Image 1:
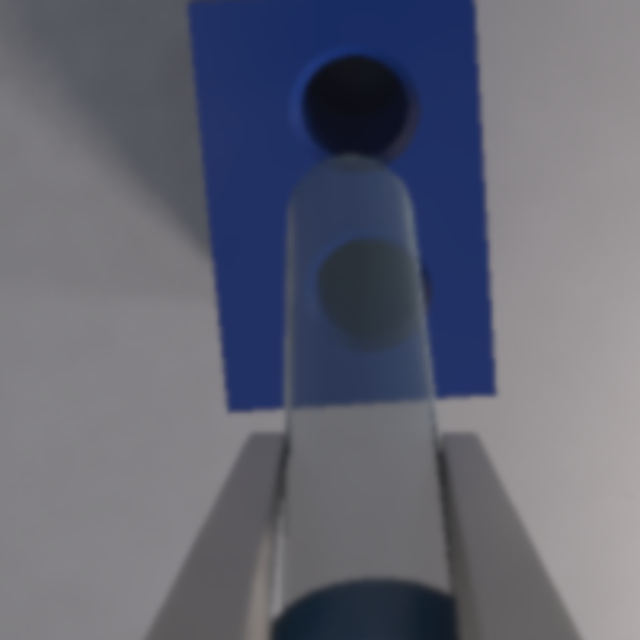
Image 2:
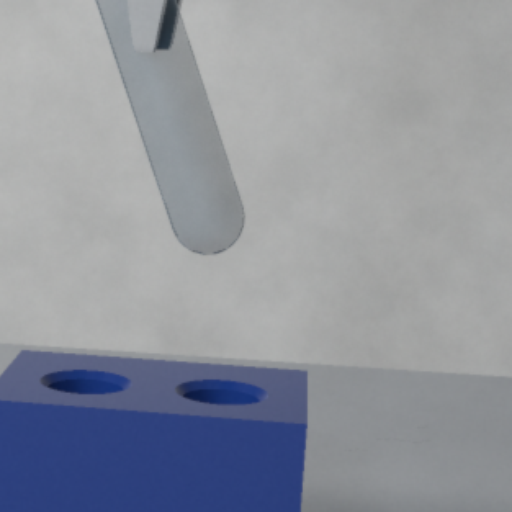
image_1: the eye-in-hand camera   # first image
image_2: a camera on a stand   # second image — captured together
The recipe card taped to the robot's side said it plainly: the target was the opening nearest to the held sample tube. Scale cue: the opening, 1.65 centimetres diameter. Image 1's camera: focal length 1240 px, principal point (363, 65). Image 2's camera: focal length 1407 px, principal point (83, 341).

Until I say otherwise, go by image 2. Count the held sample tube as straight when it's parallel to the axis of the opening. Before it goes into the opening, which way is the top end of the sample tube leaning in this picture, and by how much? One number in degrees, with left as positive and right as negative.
21°

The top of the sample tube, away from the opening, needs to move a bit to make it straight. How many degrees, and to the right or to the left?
21° to the right

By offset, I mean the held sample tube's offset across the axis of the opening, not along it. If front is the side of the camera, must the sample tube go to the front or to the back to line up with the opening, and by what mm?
To the front, 1 mm.

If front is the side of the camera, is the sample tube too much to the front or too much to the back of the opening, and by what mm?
Too much to the back, 1 mm.
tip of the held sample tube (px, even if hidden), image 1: (348, 180)
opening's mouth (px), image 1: (354, 110)
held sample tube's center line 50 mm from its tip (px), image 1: (364, 506)
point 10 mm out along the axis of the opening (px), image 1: (354, 125)
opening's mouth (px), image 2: (221, 391)
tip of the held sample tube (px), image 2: (218, 252)
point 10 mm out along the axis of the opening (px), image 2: (224, 346)
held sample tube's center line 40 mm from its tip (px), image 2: (157, 66)
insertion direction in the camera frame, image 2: [-0.04, 0.97, 0.23]
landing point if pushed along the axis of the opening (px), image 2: (210, 390)
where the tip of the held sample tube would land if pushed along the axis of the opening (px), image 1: (350, 125)

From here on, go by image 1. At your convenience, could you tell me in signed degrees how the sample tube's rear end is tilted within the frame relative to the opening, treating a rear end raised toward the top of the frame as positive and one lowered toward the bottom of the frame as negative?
-21°

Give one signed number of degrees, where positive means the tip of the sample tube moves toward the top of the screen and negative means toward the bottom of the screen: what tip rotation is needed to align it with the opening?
-21

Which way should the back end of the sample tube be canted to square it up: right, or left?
It should be canted left.

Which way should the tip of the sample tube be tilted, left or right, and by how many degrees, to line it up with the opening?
Right, 2 degrees
